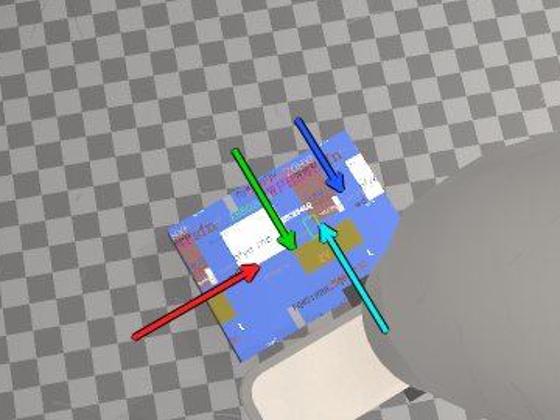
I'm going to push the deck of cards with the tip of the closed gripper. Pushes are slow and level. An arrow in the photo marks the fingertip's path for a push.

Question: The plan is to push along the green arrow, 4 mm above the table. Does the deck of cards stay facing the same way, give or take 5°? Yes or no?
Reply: Yes
